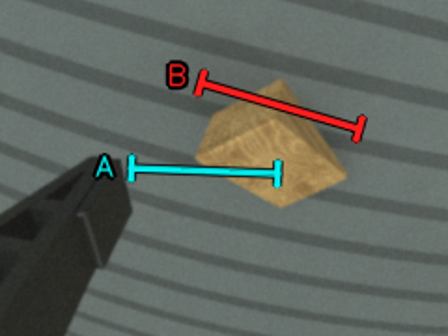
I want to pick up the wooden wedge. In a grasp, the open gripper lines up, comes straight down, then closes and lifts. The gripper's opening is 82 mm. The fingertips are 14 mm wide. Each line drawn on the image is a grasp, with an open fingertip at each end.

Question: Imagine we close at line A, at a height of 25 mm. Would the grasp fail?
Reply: Yes.
